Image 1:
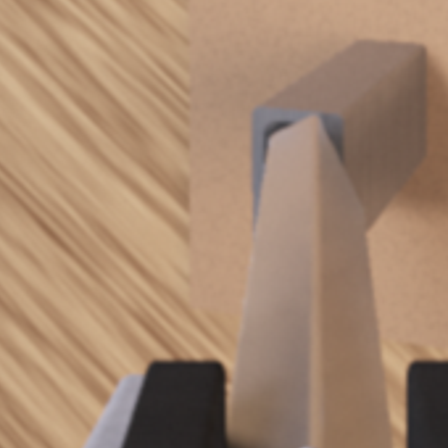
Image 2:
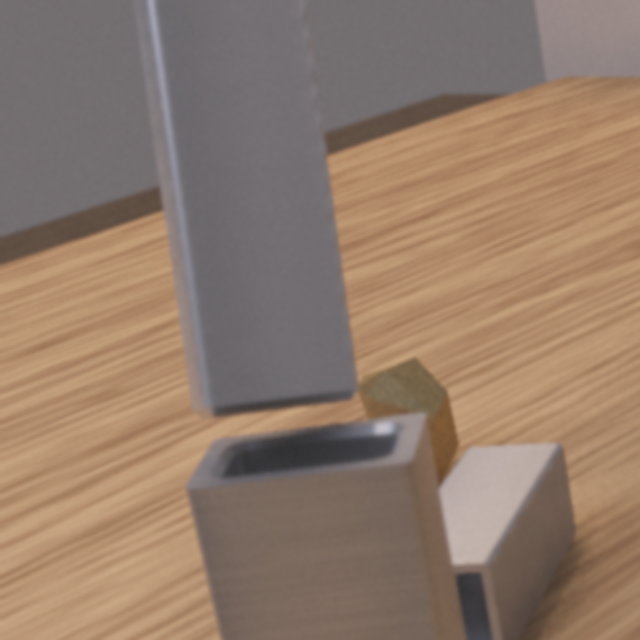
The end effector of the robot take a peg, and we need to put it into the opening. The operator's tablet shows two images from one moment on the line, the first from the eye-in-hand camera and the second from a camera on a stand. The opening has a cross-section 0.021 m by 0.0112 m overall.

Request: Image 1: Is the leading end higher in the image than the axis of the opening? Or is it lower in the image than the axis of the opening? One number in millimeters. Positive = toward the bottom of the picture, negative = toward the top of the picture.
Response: -4.0

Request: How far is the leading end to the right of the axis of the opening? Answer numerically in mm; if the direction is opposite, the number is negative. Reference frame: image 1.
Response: 5.0

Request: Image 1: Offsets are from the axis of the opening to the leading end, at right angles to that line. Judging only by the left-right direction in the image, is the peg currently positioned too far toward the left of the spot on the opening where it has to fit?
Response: No

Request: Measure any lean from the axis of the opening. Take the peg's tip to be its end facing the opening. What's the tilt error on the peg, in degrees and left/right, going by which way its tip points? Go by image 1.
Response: 19.2° left

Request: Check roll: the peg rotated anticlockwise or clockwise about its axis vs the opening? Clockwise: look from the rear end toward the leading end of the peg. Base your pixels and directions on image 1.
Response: Anticlockwise

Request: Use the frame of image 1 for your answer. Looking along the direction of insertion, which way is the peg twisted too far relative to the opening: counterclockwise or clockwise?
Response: counterclockwise

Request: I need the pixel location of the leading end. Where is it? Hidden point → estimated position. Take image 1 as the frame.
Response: [316, 173]

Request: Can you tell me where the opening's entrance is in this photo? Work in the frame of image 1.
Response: [297, 185]

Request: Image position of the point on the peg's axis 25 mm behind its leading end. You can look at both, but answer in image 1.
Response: [316, 225]

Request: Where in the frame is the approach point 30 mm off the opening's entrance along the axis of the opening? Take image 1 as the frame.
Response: [229, 249]

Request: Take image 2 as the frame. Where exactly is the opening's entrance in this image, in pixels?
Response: [308, 449]

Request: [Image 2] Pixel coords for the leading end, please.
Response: [277, 410]

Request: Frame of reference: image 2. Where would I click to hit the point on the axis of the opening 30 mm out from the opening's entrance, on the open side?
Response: [259, 210]

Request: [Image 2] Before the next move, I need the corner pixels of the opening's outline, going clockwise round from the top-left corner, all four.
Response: [233, 444], [398, 423], [387, 455], [215, 476]

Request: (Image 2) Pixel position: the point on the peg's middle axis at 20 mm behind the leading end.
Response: [254, 249]

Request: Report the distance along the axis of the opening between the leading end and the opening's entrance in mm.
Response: 3.9 mm

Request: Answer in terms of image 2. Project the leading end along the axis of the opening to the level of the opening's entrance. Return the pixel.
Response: [283, 439]

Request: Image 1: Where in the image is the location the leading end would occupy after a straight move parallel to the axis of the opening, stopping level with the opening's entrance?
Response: [323, 166]
